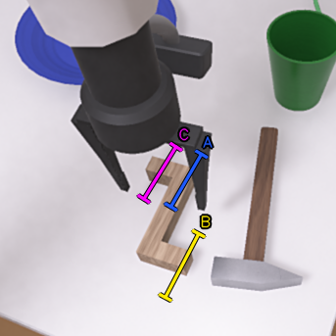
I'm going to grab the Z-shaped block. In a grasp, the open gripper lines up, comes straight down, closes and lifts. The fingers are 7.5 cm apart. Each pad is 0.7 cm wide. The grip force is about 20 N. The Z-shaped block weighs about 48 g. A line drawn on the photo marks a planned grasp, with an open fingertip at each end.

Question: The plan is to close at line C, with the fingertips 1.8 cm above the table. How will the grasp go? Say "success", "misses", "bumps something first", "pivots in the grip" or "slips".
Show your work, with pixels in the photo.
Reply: Open fingertips: (143, 198) and (176, 146)
Way in: clear.
The fingers overlap it by 0.6 cm from their tips.
Width at the pads: 1.9 cm
Once gripped, the pads press on it about 5° from head-on.
Weight: about 48 g
Center of mass: (168, 213), 5.5 cm horizontally from the middle of where it's gripped
The pads can hold that.
Answer: success
